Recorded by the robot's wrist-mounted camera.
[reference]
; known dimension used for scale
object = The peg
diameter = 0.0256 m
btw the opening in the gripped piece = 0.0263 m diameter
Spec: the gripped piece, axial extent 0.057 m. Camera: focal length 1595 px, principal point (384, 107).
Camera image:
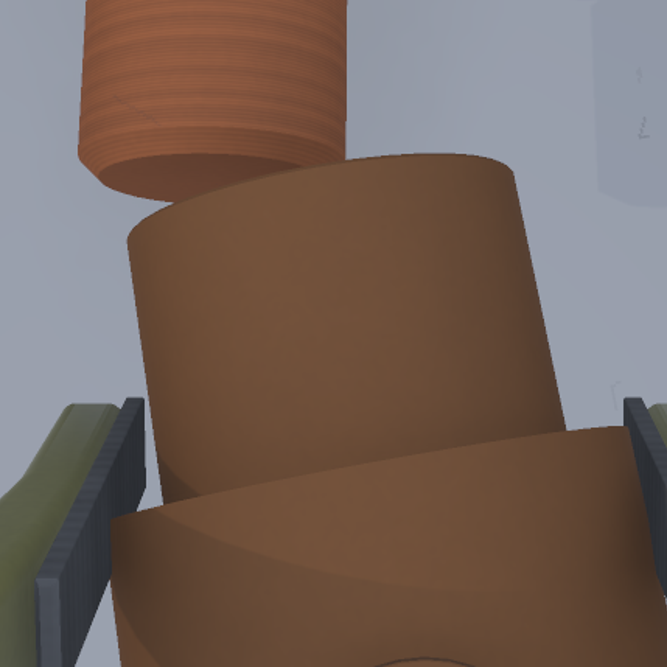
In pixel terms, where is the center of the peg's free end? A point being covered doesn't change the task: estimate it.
(212, 181)
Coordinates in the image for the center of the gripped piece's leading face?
(321, 209)
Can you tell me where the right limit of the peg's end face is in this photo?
(324, 183)
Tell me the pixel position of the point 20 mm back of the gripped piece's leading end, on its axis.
(362, 447)
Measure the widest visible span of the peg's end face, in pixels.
226
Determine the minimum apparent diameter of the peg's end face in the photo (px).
51
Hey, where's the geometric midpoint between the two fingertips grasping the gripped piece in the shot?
(384, 441)
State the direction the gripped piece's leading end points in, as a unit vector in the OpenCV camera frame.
[-0.18, -0.95, 0.26]
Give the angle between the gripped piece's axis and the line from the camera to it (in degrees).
78
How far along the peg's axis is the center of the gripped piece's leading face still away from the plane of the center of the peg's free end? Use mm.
6.5 mm
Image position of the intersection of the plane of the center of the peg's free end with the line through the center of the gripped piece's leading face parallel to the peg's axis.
(322, 134)
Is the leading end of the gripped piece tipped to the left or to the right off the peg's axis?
left
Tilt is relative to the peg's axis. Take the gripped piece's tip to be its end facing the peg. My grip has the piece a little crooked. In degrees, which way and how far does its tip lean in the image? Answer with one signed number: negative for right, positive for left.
10°
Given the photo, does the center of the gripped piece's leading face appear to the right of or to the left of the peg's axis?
right
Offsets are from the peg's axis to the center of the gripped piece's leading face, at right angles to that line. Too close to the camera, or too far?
Too close.
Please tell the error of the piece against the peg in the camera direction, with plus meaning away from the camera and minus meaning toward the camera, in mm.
-18.0 mm
